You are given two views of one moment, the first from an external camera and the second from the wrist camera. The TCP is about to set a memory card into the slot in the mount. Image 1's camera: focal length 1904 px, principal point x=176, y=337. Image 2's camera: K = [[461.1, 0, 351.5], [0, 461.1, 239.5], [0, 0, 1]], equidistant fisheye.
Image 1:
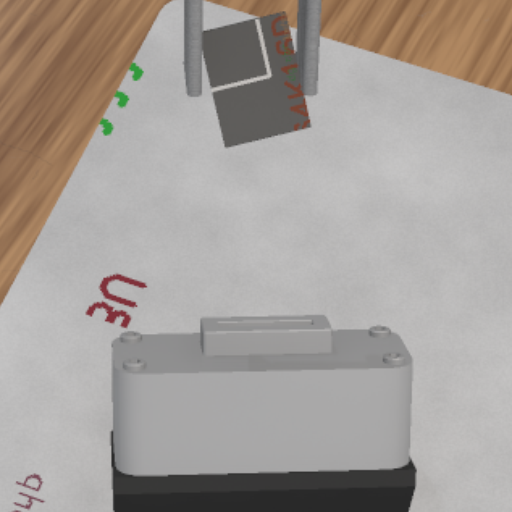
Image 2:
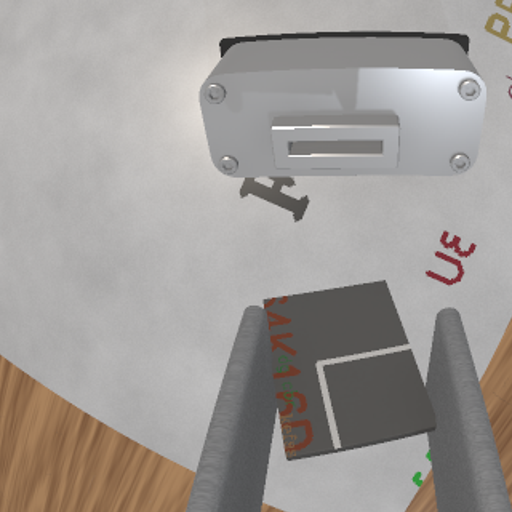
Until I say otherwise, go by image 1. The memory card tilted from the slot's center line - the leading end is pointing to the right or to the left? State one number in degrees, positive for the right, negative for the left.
+13.2
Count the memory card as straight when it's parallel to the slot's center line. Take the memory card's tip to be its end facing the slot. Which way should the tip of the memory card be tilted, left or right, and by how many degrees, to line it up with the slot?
Left, 13.2 degrees
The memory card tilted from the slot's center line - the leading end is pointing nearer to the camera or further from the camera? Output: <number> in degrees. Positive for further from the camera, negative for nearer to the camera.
+0.8
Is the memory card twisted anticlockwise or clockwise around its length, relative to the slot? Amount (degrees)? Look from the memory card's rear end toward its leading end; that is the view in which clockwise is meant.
Clockwise, 1.3°
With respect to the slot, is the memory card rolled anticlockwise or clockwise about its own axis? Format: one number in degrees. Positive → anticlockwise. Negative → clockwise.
-1.3
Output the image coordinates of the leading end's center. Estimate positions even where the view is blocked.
x=267, y=137
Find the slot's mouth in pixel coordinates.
x=265, y=323
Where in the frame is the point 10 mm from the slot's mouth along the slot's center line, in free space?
x=266, y=288
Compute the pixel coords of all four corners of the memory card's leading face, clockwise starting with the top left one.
x=224, y=146, x=310, y=125, x=311, y=127, x=225, y=148
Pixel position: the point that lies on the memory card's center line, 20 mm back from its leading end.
x=251, y=65
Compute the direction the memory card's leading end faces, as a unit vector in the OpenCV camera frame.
[0.23, 0.93, 0.30]
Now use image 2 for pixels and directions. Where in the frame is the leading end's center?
x=325, y=292
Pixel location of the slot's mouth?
x=335, y=148
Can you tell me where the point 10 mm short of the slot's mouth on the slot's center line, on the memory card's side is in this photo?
x=334, y=167
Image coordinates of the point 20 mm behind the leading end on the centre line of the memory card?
x=347, y=380
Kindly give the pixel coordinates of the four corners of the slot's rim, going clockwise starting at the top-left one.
x=288, y=142, x=382, y=141, x=382, y=154, x=289, y=155
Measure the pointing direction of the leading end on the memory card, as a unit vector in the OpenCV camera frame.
[-0.22, -0.66, 0.72]
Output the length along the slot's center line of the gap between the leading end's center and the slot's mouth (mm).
52.8 mm
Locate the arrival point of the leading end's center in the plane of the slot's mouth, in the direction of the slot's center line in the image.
x=335, y=150
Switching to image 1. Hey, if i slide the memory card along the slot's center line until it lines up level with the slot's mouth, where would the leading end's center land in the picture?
x=265, y=322
